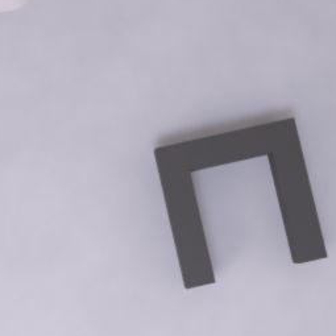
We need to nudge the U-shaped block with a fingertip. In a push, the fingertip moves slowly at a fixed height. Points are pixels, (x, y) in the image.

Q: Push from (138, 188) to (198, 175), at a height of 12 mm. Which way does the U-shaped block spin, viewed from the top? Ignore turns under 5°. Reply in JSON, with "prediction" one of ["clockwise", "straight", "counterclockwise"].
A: {"prediction": "clockwise"}
